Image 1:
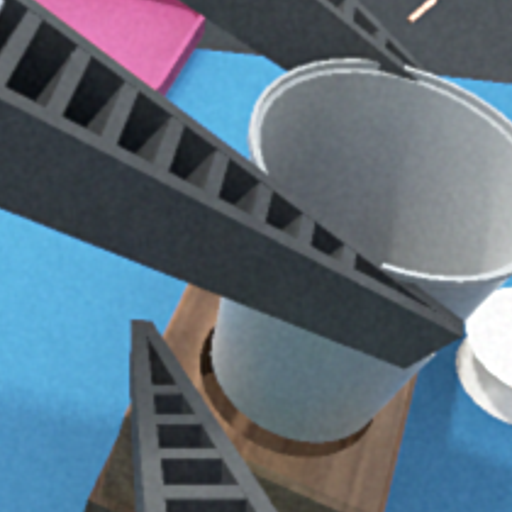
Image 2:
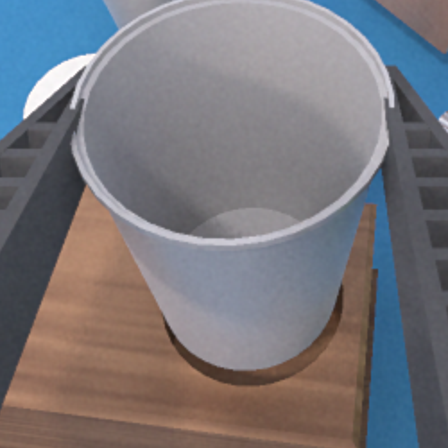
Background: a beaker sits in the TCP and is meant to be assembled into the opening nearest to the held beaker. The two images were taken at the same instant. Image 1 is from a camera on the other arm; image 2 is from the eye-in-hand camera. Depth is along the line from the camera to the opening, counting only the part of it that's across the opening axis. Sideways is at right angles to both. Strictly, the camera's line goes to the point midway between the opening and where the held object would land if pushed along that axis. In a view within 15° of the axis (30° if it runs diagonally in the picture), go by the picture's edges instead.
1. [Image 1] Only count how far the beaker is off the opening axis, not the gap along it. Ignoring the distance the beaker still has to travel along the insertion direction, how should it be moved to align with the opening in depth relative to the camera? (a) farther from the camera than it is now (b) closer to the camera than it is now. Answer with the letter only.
b
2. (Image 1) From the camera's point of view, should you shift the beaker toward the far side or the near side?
The near side
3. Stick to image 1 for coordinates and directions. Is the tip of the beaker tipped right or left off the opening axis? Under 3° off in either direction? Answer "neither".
neither
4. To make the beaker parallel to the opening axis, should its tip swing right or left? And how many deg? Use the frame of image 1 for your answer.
0°
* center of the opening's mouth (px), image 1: [288, 376]
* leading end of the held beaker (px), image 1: [296, 365]
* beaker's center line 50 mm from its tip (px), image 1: [359, 244]
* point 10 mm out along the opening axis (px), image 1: [299, 355]
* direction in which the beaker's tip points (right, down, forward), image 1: [-0.15, 0.66, 0.74]
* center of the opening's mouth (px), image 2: [253, 294]
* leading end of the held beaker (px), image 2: [249, 282]
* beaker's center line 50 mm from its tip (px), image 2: [240, 176]
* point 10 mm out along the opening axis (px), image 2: [251, 276]
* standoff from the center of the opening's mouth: 5 mm
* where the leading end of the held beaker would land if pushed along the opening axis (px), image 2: [250, 291]
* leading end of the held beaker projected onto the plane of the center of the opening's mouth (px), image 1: [291, 375]
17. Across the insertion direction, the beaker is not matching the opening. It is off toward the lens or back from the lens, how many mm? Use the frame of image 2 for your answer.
Back from the lens, 1 mm.
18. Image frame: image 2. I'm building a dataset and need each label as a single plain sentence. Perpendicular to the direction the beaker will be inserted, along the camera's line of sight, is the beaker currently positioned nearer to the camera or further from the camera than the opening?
It is positioned further from the camera.
